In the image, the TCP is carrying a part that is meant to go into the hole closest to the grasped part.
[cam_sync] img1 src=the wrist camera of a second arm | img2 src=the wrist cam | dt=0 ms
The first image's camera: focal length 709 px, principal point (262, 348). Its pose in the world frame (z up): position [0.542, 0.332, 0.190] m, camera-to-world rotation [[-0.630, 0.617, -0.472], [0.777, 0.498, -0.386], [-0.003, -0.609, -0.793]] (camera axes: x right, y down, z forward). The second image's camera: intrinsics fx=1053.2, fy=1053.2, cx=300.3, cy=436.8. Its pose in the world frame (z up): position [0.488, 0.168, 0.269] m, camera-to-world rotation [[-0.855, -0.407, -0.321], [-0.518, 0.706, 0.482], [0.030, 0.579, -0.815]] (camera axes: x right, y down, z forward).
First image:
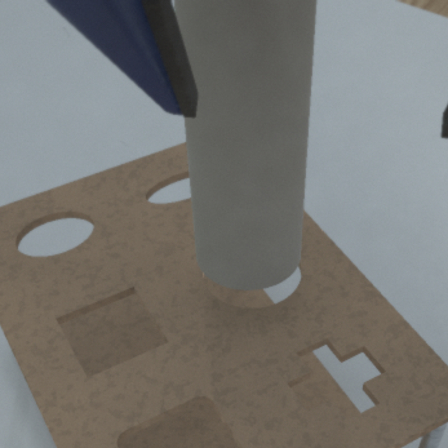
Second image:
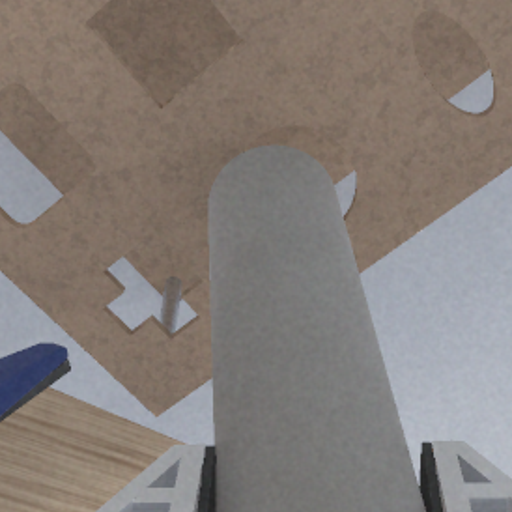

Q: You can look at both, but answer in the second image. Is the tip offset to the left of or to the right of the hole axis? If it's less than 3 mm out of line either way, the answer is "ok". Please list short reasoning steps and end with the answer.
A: Tip at (272, 204), hole at (294, 187)
Gap along the axis ≈ 9.6 mm
Pushed straight in, it lands at (272, 187)
Its miss has a component of 22.4 px to the left
Scale that way ≈ 4.5 px/mm
Offset = 22.4 / 4.5 = 5.0 mm
So: Left
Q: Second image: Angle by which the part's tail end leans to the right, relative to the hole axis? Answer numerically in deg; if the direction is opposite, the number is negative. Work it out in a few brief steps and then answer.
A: Tip at (272, 204)
50 mm back along its center line: (289, 317)
If it were straight, that would be at (274, 317)
The difference has a component of 14.6 px to the right
At about 5.67 px/mm, that's 14.6 / 5.67 = 2.6 mm
Its tail end leans asin(2.6 / 50) = 3° that way, so its tip points to the left
So: 3
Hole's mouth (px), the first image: (252, 270)
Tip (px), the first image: (248, 259)
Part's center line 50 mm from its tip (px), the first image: (246, 84)
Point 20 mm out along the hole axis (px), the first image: (251, 216)
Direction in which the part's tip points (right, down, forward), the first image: [-0.01, 0.65, 0.76]
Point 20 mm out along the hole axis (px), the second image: (297, 224)
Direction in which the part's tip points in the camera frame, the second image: [-0.08, -0.58, 0.81]
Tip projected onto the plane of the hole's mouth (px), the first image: (249, 283)
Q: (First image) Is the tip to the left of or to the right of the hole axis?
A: Left
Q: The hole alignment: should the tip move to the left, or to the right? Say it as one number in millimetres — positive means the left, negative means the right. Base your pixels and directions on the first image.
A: -0.9
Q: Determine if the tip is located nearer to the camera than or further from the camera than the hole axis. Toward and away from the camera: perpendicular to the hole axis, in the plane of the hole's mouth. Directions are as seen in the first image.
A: Nearer
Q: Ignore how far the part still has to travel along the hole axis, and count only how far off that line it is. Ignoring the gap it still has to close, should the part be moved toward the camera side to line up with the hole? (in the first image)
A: No
